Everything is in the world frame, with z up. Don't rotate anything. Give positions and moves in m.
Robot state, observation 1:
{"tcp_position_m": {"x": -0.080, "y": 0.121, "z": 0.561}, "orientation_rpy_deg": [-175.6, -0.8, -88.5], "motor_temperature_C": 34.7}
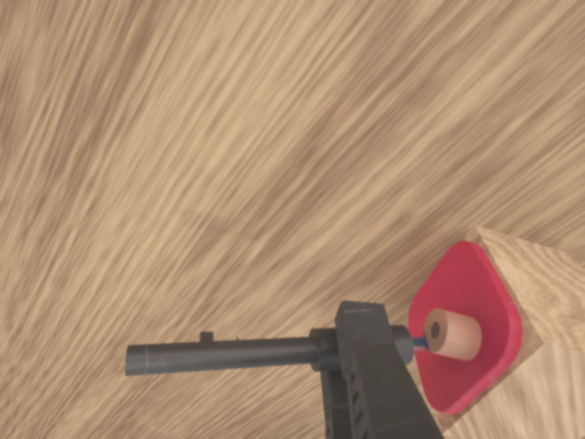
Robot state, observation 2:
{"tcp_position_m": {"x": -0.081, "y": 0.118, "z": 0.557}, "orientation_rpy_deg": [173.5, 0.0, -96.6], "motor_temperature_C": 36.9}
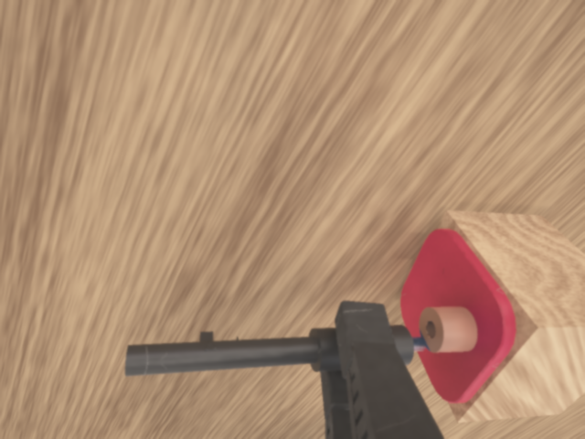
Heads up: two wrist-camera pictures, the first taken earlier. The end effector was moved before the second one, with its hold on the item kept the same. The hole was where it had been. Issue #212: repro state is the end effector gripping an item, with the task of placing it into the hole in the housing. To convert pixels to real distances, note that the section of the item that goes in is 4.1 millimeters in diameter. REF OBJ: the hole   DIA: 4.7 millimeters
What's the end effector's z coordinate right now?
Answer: 0.557
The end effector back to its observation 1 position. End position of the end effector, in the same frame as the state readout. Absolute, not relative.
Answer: {"x": -0.080, "y": 0.121, "z": 0.561}
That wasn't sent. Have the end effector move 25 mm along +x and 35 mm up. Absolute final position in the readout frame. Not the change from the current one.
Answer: {"x": -0.056, "y": 0.118, "z": 0.592}
